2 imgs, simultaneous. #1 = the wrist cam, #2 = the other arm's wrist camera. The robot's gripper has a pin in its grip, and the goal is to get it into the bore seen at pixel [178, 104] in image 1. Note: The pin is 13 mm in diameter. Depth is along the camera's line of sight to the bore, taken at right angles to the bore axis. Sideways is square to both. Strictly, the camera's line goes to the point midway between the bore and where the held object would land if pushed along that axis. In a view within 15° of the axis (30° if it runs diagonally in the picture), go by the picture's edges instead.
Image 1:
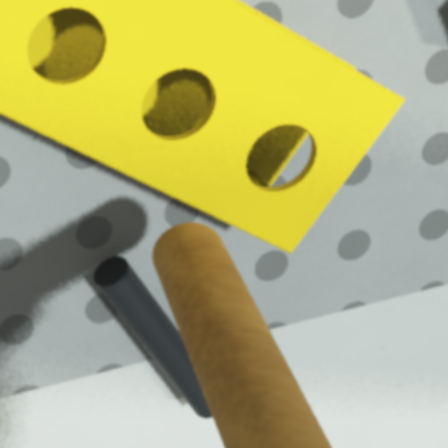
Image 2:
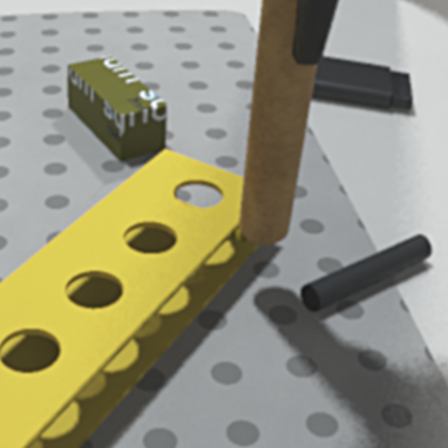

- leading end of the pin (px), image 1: (188, 254)
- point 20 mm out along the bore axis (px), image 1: (231, 155)
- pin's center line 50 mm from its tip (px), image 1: (274, 441)
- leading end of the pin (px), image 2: (264, 225)
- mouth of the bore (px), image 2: (150, 237)
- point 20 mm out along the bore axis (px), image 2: (153, 170)
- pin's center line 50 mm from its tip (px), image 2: (285, 66)
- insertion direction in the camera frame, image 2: [-0.08, 0.76, 0.64]
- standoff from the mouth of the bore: 0.0030 m
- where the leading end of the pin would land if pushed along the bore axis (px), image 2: (262, 235)
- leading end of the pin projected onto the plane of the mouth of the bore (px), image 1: (181, 245)
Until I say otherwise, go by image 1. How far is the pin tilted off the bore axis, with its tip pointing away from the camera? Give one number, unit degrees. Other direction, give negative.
9
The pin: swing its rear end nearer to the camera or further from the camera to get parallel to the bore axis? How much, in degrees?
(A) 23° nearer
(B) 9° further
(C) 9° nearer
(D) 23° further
B
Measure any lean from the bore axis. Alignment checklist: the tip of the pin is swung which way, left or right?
right
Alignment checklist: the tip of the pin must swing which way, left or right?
left
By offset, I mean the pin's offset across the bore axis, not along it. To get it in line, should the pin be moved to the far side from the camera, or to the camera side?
To the camera side, 23.8 mm.
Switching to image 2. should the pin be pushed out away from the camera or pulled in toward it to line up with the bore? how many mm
pulled in toward the camera, 5.2 mm
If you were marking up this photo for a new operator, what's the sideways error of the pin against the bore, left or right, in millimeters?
Right, 28.3 mm
